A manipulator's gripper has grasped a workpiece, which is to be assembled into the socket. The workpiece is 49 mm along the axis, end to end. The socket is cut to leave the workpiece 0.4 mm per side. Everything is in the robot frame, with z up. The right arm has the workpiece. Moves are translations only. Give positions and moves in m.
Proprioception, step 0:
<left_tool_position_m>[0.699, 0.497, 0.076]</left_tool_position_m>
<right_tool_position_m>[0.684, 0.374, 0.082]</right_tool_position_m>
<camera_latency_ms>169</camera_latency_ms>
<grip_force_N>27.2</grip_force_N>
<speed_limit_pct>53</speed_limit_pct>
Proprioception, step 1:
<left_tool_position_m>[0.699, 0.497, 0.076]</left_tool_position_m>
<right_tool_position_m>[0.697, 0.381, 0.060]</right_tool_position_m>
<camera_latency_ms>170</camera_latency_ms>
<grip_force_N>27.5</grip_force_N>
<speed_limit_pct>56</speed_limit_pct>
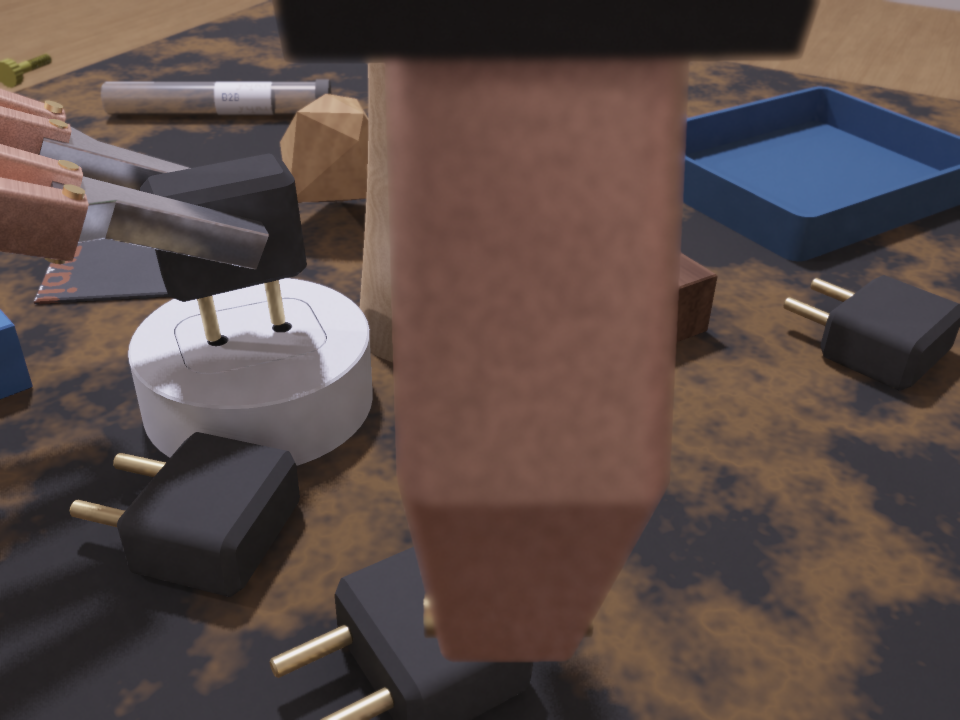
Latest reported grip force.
27.5 N
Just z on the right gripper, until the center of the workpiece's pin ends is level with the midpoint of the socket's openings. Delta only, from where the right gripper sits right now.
[0.000, 0.000, -0.002]
